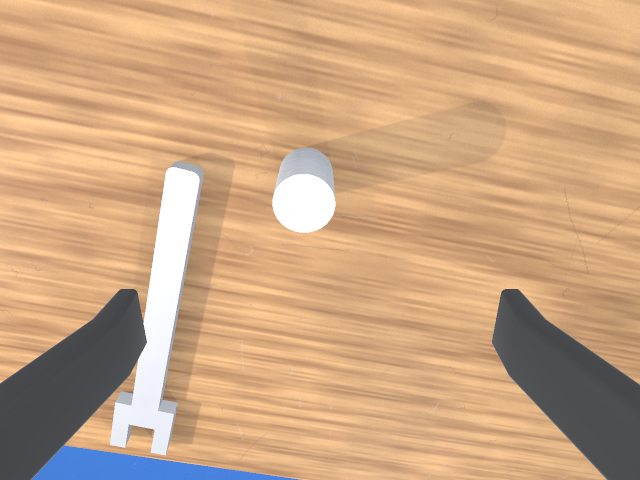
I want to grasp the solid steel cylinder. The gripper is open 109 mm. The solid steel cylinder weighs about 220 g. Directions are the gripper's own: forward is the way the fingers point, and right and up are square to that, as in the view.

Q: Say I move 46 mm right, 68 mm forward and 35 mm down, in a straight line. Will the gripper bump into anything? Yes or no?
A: No
